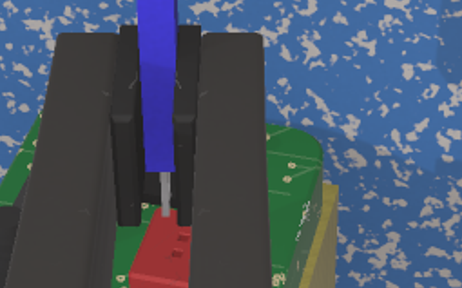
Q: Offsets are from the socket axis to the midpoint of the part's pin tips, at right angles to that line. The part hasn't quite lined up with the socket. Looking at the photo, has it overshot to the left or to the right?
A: It has overshot to the left.
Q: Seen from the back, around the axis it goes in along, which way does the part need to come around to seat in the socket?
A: Clockwise
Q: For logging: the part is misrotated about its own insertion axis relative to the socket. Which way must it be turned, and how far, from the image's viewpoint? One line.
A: clockwise 14 degrees
